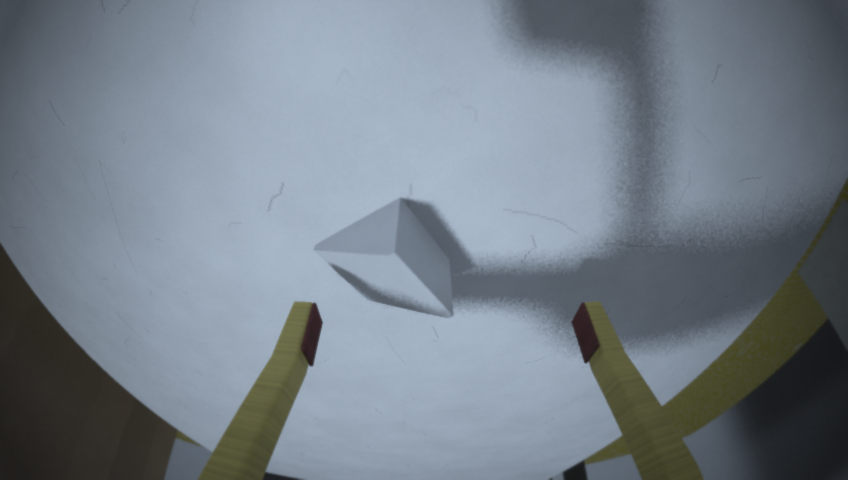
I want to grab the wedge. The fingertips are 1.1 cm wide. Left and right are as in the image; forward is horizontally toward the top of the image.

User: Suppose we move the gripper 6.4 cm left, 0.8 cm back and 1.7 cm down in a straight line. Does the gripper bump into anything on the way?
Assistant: Yes.
